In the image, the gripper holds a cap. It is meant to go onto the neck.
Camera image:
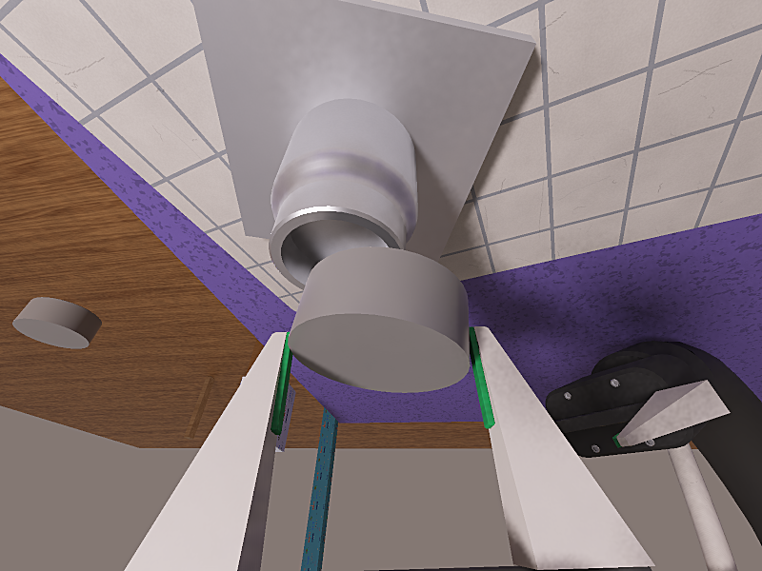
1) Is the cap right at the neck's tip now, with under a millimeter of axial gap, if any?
no
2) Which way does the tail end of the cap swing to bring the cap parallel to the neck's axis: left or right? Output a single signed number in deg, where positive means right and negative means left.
5
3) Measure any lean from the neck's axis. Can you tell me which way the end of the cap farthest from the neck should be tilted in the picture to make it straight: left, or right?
Right
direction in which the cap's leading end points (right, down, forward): [0.13, -0.80, 0.58]
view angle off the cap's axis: 57 degrees
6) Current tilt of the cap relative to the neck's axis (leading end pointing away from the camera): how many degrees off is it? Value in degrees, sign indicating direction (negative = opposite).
-2
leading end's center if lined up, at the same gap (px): (331, 299)
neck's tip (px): (337, 262)
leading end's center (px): (385, 300)
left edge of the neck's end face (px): (271, 255)
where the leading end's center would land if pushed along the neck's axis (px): (387, 264)
